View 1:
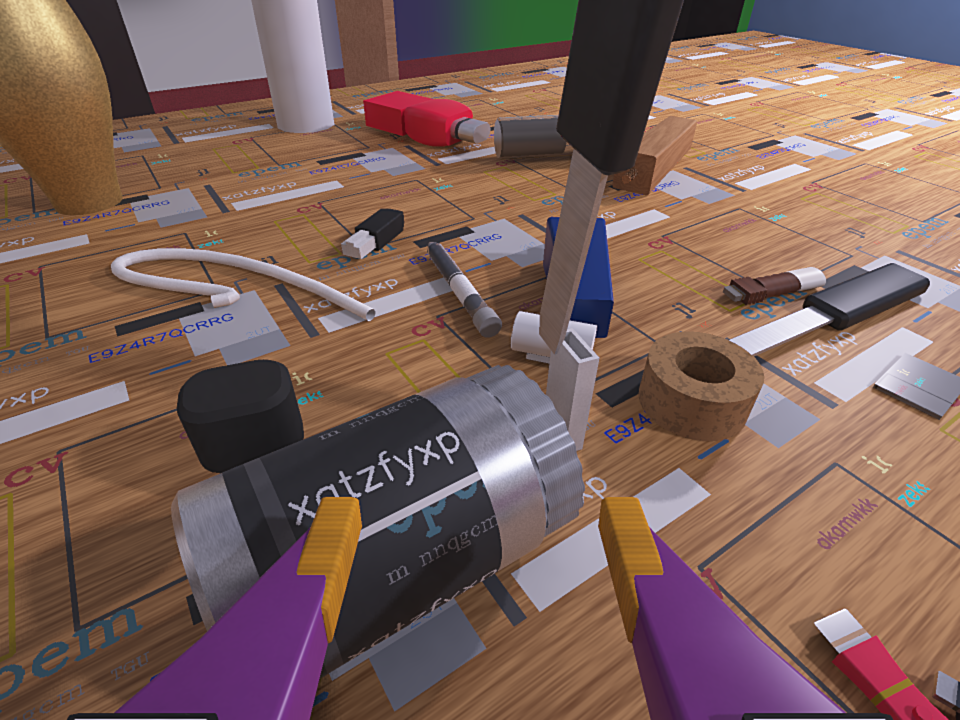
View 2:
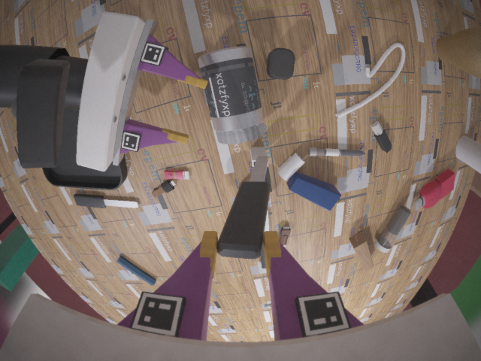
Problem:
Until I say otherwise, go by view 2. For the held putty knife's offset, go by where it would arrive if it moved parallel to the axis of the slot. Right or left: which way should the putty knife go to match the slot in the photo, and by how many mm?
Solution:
Left, 4.7 mm

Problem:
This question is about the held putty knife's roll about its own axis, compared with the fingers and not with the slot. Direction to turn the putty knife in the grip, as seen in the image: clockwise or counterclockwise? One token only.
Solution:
clockwise

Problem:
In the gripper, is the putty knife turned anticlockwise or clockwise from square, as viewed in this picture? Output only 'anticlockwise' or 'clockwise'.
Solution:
anticlockwise

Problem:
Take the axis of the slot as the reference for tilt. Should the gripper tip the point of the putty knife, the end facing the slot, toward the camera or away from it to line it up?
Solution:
Toward the camera

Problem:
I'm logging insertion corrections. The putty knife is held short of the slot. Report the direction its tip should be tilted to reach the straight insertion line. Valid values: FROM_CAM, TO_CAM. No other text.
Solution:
TO_CAM

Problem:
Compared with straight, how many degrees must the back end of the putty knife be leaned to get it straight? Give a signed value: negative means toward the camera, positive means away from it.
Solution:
+4°

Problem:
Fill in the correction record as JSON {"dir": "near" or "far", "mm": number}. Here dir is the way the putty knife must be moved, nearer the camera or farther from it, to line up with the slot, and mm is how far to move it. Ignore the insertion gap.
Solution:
{"dir": "far", "mm": 7.7}

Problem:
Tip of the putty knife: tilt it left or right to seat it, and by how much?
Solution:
Left by 10°

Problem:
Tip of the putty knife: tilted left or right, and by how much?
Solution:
Right by 10°

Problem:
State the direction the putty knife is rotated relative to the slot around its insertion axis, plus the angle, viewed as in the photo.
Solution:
counterclockwise, 5°
